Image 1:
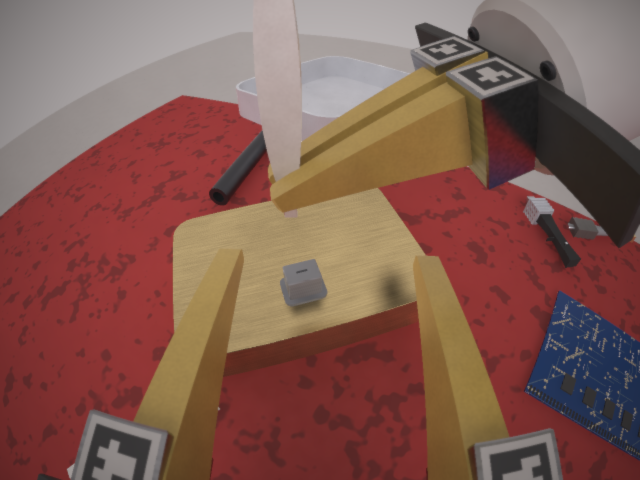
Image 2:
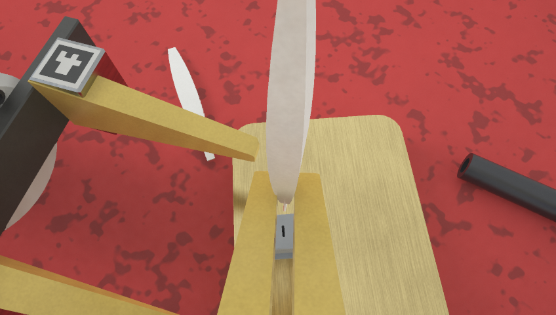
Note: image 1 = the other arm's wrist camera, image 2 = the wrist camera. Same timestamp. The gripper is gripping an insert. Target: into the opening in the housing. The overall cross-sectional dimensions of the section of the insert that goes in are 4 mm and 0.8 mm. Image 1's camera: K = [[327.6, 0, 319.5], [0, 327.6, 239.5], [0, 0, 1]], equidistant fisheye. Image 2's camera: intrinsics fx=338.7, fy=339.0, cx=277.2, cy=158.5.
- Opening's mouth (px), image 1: (301, 271)
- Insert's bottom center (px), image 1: (291, 216)
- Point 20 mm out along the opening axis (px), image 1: (298, 232)
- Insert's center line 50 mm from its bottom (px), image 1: (277, 51)
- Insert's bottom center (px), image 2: (285, 205)
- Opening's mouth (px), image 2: (283, 231)
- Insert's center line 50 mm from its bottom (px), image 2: (290, 116)
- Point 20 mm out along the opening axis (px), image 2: (283, 217)
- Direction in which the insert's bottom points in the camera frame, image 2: [0.01, 0.41, 0.91]
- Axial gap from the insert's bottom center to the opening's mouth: 26.6 mm
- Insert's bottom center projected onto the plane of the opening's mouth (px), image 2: (284, 226)
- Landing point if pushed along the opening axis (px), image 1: (296, 271)
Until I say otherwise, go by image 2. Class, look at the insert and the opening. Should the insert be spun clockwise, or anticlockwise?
anticlockwise
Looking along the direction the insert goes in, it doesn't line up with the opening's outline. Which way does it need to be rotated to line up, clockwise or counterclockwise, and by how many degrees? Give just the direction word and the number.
counterclockwise 16
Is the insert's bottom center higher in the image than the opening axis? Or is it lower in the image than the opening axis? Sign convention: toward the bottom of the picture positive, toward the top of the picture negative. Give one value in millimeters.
-1.9
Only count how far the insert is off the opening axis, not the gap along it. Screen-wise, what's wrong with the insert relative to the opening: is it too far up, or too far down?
It's too far up on the screen.
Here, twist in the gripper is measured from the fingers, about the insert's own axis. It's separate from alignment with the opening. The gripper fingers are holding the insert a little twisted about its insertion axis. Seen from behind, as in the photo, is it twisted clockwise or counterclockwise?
Clockwise
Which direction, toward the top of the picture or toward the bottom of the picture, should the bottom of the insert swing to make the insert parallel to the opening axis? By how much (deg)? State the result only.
0°
